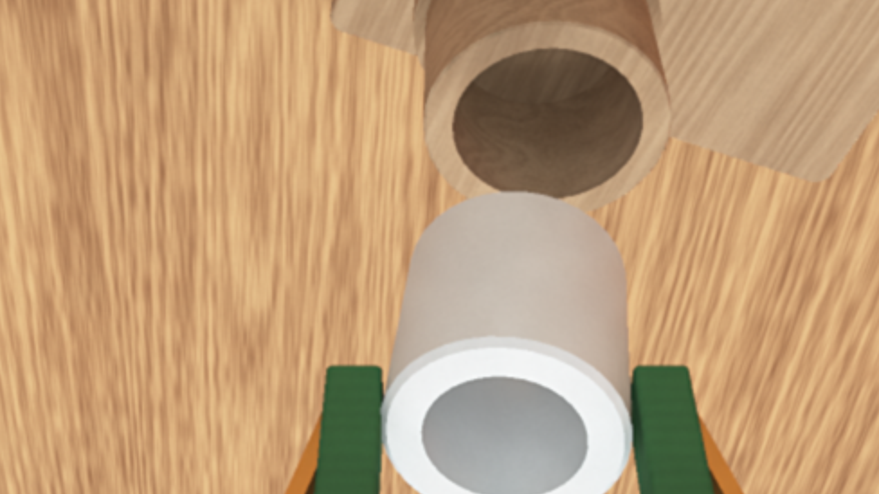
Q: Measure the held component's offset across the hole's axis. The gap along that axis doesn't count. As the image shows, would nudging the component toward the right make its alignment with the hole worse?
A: No
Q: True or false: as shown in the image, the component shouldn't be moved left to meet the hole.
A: True
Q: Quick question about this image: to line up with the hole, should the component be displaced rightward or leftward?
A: It should be displaced rightward.
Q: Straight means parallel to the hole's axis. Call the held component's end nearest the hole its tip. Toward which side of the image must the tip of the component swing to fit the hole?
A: Left
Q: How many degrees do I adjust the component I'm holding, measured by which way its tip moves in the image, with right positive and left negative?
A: -5°
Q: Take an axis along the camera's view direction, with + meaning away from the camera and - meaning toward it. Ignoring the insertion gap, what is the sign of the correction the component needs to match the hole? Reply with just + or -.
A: +
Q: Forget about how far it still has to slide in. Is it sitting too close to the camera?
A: Yes
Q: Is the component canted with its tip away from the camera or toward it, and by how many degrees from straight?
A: Tip away from the camera, 6°
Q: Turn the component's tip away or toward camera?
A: toward
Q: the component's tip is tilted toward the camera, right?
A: no
